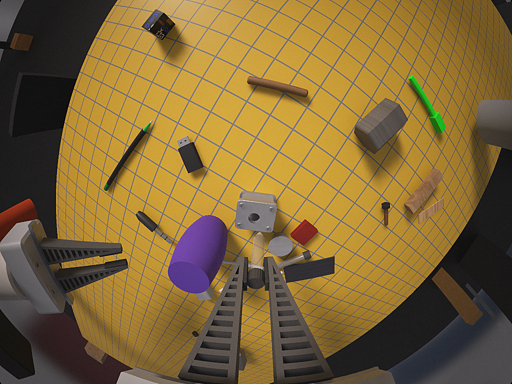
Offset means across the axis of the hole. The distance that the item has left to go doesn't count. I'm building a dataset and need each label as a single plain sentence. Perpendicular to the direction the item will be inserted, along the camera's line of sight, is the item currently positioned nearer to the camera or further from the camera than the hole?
It is positioned nearer to the camera.

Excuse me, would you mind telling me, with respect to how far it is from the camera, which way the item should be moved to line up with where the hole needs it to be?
Farther from the camera

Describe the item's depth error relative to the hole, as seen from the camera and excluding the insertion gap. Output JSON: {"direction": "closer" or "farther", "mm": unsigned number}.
{"direction": "closer", "mm": 7.2}

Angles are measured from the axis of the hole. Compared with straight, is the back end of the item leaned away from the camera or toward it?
Away from the camera

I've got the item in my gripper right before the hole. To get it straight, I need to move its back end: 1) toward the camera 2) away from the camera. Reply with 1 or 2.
1

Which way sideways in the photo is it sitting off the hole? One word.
right

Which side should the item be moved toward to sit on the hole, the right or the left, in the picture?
left

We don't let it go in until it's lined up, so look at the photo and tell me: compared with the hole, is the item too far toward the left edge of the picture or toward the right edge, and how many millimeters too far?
Toward the right edge, 6.3 mm
